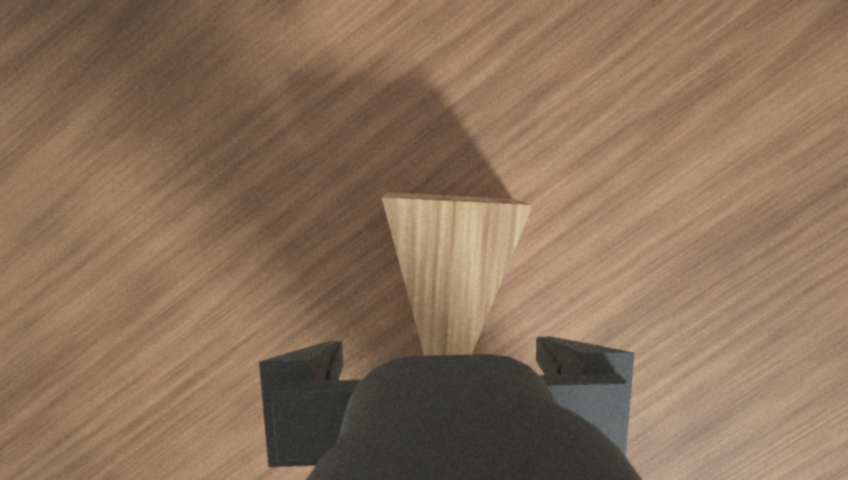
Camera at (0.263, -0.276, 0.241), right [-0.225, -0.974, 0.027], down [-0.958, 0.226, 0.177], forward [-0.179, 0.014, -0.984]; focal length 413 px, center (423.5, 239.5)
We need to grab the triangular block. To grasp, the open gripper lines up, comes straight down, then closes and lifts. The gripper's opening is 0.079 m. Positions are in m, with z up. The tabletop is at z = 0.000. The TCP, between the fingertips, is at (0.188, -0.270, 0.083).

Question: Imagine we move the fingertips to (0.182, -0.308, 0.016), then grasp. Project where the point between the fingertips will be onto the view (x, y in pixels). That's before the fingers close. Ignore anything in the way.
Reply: (500, 294)

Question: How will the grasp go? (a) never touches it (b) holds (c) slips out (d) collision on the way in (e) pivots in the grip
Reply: d
